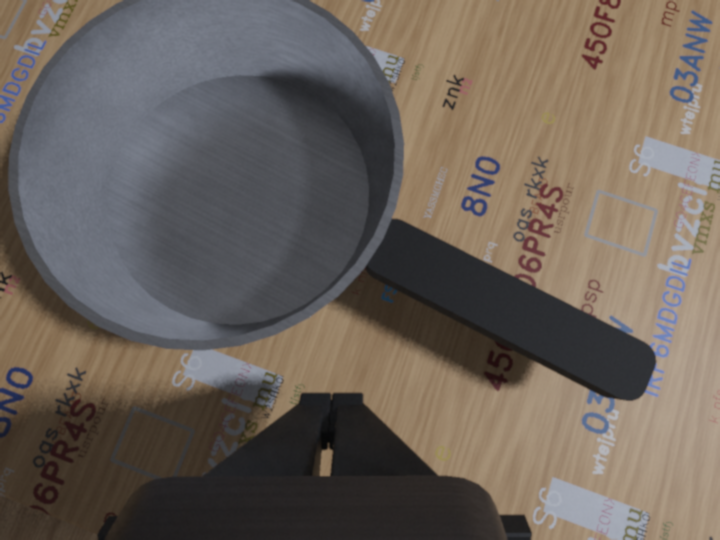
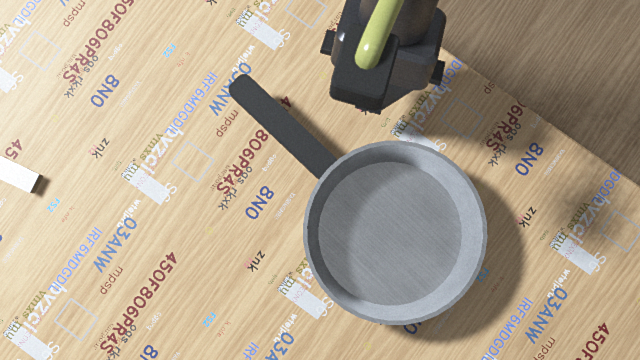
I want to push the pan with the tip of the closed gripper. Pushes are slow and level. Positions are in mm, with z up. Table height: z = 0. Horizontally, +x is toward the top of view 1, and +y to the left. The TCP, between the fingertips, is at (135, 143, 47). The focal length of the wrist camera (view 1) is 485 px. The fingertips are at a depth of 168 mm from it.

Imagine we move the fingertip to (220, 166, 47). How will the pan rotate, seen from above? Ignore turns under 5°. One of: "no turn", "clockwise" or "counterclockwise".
counterclockwise

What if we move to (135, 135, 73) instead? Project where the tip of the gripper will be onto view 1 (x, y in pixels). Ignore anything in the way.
(354, 407)

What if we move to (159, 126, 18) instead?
(378, 335)

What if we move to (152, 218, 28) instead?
(145, 352)

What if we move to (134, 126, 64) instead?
(382, 408)

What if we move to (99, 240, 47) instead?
(41, 511)

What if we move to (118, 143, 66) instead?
(327, 462)

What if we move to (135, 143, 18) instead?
(336, 394)
